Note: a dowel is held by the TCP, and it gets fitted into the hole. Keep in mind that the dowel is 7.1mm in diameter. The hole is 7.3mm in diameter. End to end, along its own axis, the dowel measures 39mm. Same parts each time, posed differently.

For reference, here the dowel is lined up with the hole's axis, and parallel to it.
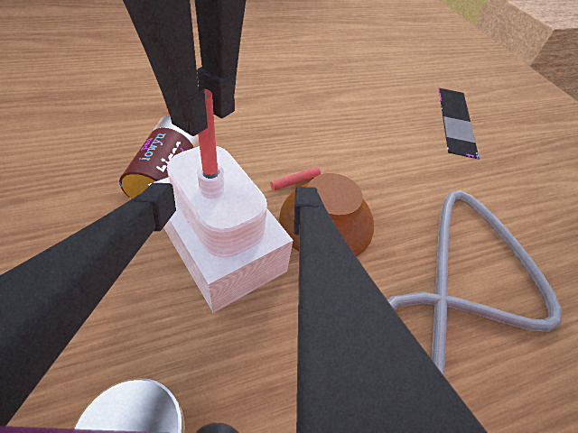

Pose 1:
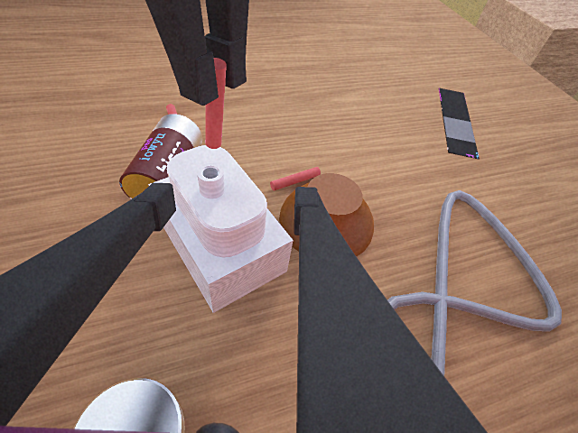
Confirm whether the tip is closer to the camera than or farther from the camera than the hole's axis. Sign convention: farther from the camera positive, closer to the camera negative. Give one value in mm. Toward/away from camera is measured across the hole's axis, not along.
+3

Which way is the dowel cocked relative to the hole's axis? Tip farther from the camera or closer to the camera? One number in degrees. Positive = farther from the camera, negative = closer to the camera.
+6

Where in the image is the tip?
(213, 143)

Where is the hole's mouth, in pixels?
(210, 172)

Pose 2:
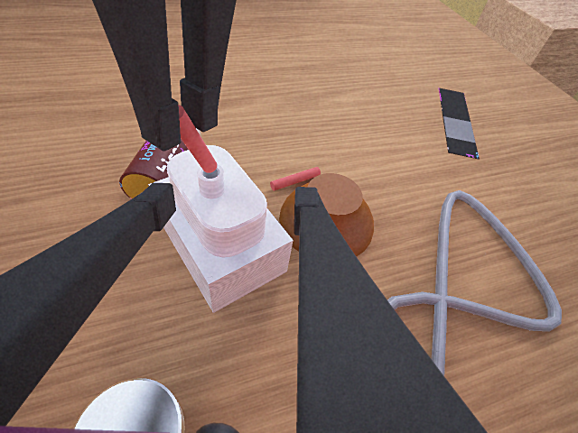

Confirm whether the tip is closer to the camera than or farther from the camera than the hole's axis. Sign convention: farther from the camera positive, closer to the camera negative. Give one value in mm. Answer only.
0

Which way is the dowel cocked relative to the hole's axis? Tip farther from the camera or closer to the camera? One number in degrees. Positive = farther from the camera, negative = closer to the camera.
+16

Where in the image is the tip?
(209, 166)

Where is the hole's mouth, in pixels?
(210, 172)

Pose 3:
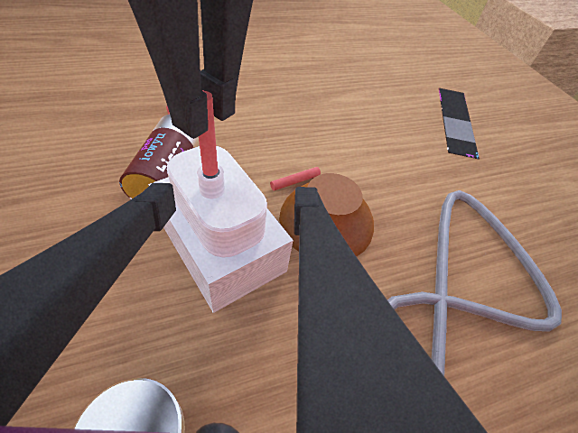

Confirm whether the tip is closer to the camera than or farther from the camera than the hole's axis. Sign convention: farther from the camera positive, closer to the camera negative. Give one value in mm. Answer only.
0

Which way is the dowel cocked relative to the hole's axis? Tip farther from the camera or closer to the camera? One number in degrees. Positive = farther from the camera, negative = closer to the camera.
0

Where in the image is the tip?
(210, 170)

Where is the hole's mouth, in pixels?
(210, 172)

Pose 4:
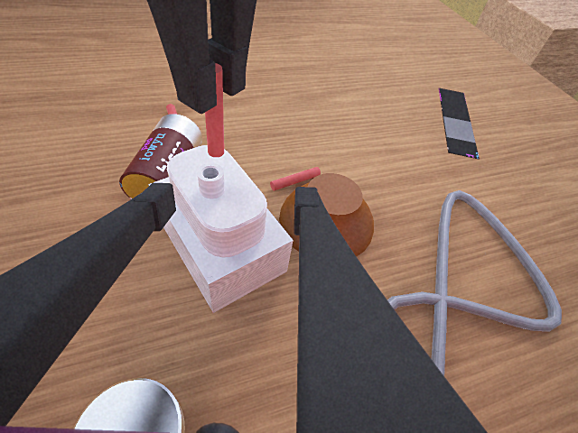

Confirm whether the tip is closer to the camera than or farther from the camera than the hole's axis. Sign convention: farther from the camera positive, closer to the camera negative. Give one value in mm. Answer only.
-2

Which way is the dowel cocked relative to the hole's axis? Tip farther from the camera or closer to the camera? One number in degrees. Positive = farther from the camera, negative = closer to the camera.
+2

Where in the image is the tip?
(216, 151)

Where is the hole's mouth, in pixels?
(210, 172)

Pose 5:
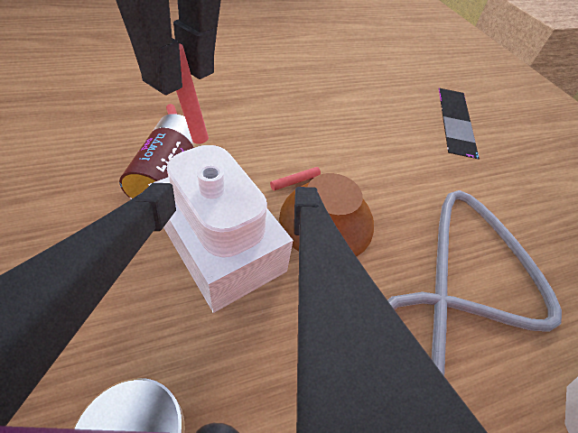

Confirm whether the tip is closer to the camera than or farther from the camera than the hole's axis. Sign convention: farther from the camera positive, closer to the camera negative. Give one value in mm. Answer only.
+3

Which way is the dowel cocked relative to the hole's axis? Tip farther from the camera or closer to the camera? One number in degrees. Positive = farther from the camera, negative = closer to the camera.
-3

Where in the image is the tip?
(200, 138)

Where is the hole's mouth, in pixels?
(210, 172)

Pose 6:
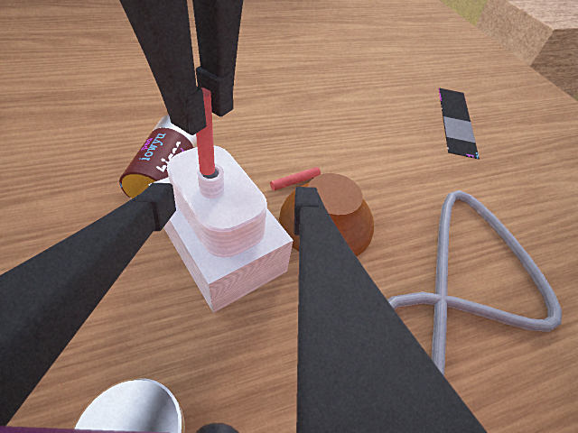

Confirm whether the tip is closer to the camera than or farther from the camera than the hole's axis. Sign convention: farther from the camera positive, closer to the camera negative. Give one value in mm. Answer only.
0

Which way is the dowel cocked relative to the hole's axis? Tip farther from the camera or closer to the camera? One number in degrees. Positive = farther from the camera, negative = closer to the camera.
-3

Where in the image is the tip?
(207, 169)

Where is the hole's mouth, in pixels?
(210, 172)

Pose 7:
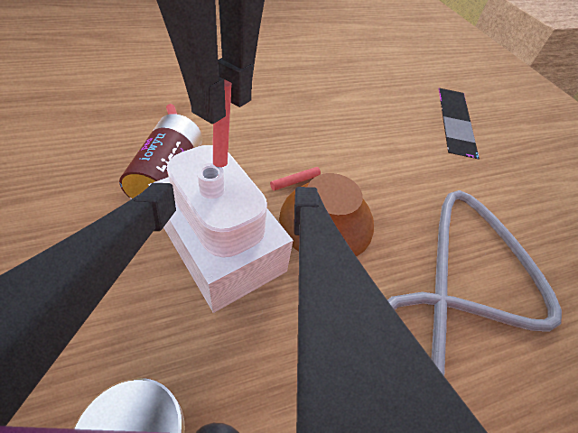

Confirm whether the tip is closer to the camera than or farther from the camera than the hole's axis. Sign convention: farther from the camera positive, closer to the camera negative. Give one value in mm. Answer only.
+5

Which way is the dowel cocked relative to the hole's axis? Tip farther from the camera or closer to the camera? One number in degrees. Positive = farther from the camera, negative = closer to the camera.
-7

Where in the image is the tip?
(220, 162)

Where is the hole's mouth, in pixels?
(210, 172)
